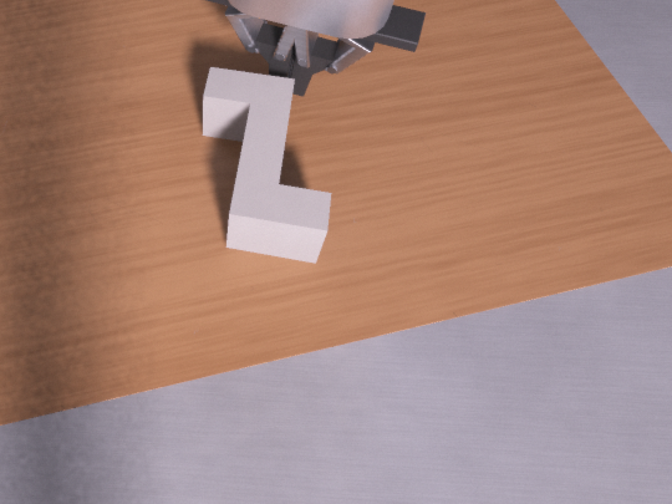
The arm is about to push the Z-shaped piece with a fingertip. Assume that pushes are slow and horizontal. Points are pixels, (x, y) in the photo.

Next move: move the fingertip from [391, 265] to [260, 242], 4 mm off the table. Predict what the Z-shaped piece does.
It slides, and turns clockwise by about 45° (seen from above).
